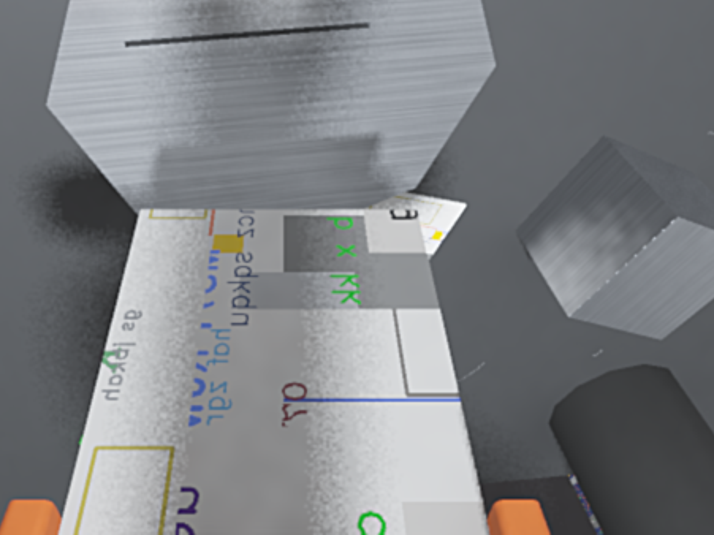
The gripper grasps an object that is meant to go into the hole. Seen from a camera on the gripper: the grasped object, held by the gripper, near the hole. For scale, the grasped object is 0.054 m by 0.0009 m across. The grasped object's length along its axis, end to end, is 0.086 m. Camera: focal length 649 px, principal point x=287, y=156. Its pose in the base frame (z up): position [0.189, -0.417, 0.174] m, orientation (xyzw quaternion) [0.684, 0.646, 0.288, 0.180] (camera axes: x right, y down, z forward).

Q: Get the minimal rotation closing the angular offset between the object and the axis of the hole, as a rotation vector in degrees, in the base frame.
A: [-9, 0, 0]
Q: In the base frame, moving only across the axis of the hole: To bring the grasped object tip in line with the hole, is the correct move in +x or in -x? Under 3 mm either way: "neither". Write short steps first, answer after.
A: Move right ≈ 2.5 mm, along [-0.16, 0.99, 0.00]
Move away from the camera ≈ -19.0 mm, along [0.99, 0.16, 0.00]
x: 2.5 × -0.16 + -19.0 × 0.99 = -19.2 mm
Answer: -x
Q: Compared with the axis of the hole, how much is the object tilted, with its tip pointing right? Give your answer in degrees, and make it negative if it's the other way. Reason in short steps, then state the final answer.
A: Tip at x=279, y=210
50 mm back along its center line: x=275, y=465
If it were straight, that would be at x=334, y=459
The difference has a component of 58.9 px left
At about 7.33 px/mm, that's 58.9 / 7.33 = 8.0 mm
Its rear end leans asin(8.0 / 50) = 9° that way, so its tip points right
Answer: 9
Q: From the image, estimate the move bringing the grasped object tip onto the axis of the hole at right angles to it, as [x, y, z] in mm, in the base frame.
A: [-19.1, -0.6, 0.0]
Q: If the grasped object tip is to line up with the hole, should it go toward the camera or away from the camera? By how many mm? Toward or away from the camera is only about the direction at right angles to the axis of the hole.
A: 19.0 mm toward
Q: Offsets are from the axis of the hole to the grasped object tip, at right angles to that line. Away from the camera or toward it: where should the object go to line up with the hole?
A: Toward it
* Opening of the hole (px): x=250, y=34
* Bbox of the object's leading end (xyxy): [148, 208, 410, 212]
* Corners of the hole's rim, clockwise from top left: x=128, y=40, x=366, y=22, x=366, y=28, x=129, y=47
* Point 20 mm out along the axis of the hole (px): x=262, y=82
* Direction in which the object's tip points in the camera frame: [0.00, -0.63, 0.78]
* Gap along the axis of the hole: 36.8 mm
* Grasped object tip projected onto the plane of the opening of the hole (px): x=255, y=105
